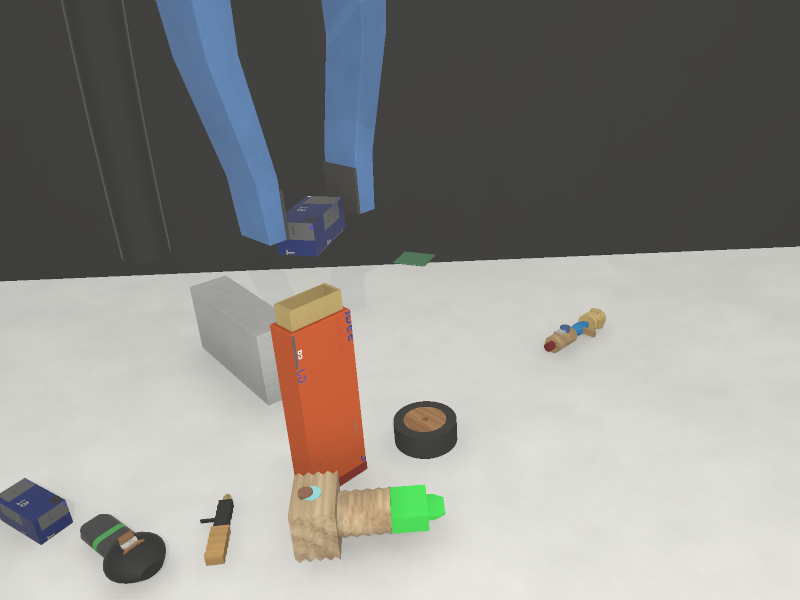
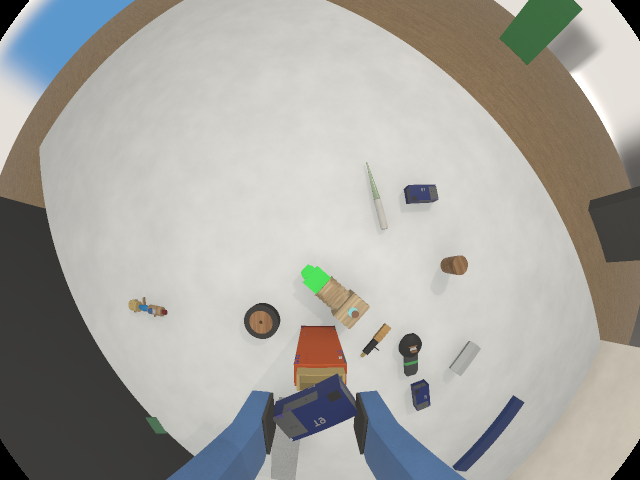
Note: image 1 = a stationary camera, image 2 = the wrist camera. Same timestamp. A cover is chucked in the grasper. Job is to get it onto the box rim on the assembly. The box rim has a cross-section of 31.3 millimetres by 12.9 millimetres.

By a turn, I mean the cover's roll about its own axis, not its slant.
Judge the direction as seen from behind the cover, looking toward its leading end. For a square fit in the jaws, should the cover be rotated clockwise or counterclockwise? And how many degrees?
30 deg clockwise

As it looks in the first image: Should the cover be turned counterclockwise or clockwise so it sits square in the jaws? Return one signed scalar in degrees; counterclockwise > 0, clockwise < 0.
-30

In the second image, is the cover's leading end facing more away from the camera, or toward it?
away

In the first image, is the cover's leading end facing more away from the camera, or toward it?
away

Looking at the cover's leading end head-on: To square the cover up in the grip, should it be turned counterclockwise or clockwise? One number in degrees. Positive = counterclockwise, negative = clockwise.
30

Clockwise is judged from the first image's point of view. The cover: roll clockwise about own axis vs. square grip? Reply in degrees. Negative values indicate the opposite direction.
-30
